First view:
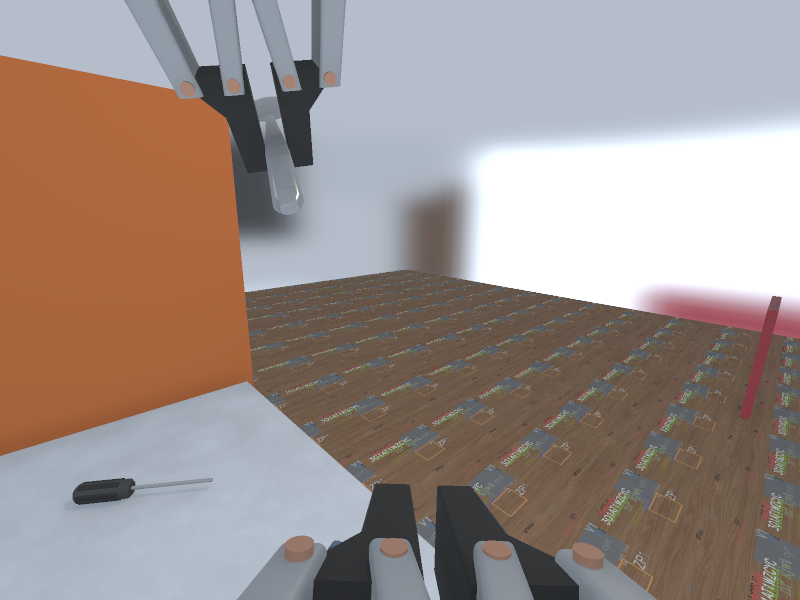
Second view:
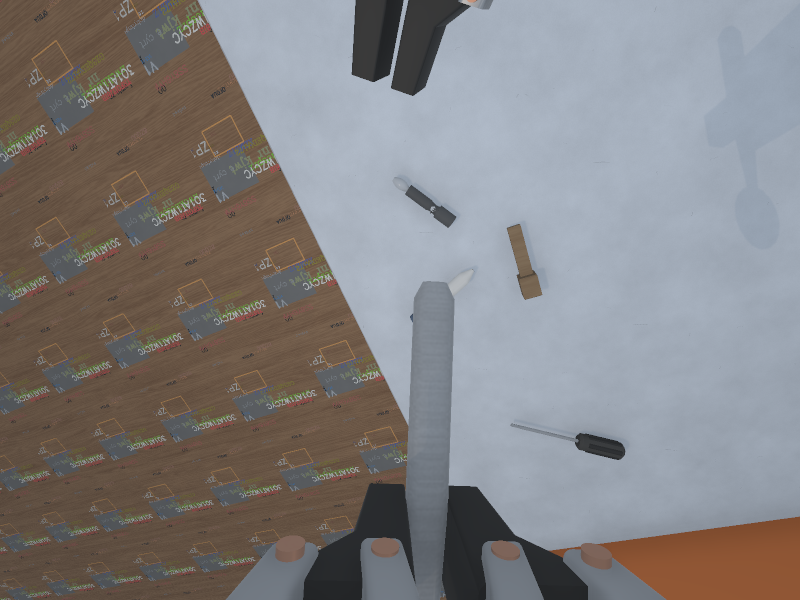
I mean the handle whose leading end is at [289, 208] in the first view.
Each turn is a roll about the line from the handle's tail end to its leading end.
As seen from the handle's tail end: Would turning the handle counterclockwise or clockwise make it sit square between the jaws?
counterclockwise
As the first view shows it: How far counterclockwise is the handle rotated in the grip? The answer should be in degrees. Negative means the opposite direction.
5
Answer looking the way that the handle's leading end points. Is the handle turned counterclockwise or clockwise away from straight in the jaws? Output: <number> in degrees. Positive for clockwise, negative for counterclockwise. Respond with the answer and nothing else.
5
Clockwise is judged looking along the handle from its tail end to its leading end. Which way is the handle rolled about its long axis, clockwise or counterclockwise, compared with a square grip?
clockwise
